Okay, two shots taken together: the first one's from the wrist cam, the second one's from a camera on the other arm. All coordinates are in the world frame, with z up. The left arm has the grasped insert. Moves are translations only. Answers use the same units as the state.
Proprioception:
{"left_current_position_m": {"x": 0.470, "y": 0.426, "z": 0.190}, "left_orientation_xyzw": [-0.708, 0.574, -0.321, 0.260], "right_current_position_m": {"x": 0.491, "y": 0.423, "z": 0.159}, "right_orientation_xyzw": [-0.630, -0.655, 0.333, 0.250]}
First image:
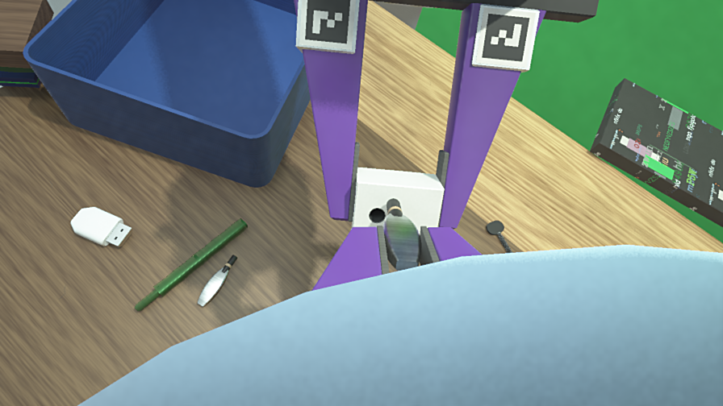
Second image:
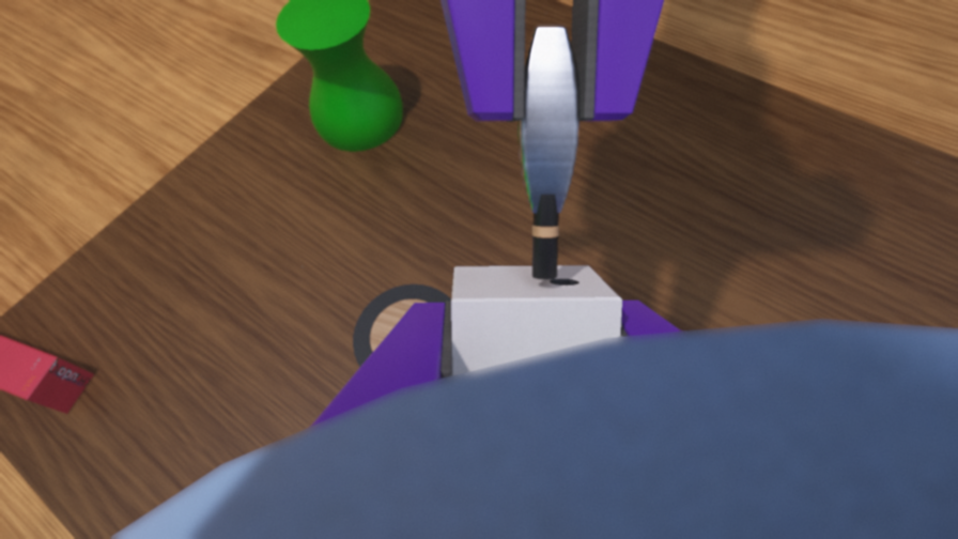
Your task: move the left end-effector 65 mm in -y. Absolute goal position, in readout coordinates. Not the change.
{"x": 0.470, "y": 0.361, "z": 0.190}

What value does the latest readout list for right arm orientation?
[-0.630, -0.655, 0.333, 0.250]
